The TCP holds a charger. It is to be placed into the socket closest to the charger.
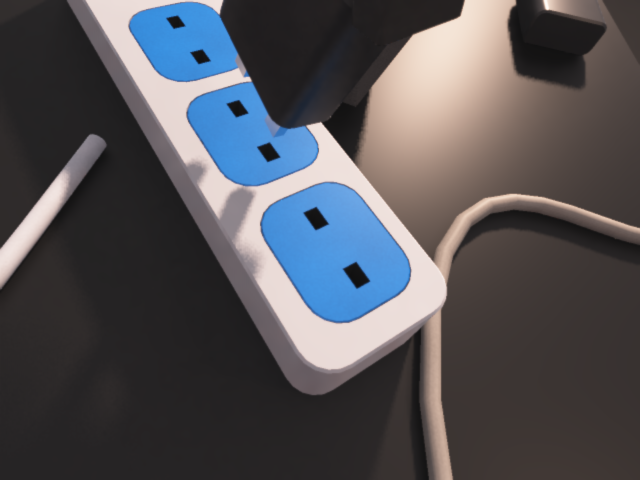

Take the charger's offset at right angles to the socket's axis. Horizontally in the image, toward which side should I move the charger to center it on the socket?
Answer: The left.
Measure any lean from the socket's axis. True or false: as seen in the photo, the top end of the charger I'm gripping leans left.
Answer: False
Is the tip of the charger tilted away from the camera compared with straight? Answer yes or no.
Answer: yes
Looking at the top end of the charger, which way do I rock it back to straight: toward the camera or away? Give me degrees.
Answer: Away from the camera, 9°
